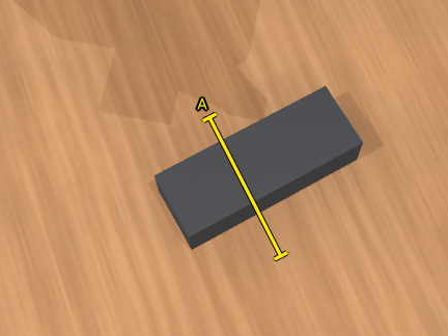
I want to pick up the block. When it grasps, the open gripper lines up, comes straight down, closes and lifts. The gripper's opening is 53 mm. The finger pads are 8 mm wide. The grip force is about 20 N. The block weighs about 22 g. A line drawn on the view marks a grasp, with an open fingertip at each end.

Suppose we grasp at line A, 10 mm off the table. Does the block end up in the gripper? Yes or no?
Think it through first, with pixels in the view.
Open fingertips: [209, 117] and [280, 255]
Way in: clear.
The fingers overlap it by 6 mm from their tips.
Width at the pads: 23 mm
Once gripped, the pads press on it head-on.
Weight: about 22 g
Center of mass: [259, 167], 7 mm horizontally from the middle of where it's gripped
The pads can hold that.
Answer: Yes
